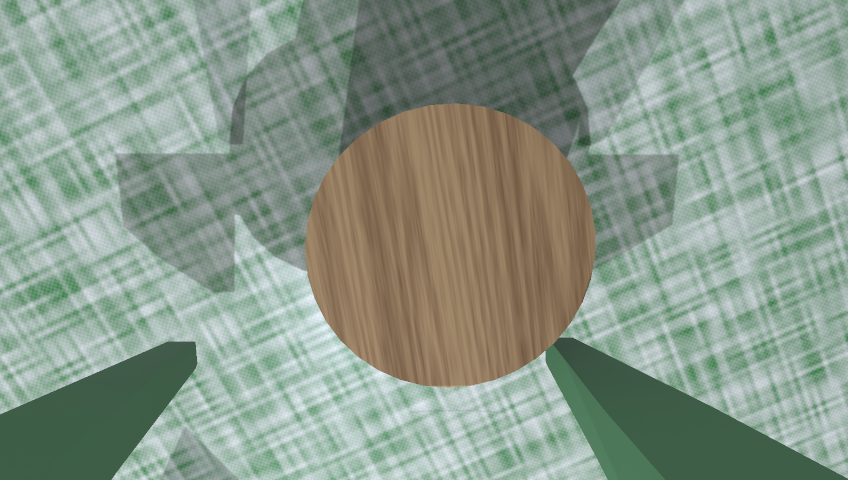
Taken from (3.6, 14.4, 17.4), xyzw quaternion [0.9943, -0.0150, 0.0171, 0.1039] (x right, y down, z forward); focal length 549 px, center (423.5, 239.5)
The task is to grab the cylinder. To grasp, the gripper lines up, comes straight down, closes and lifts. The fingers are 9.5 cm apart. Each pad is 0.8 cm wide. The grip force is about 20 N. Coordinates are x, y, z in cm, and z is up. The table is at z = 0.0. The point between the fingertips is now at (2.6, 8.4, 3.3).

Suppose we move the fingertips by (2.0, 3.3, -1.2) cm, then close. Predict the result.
It's held firmly, and lifts cleanly.

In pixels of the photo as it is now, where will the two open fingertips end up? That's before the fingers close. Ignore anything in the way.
(270, 222) and (606, 221)

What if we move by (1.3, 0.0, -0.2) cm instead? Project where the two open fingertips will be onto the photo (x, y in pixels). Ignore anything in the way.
(246, 348) and (590, 344)

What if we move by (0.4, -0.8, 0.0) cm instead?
(215, 379) and (560, 374)

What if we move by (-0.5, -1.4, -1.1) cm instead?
(196, 384) and (518, 379)

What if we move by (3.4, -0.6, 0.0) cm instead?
(324, 368) and (665, 364)
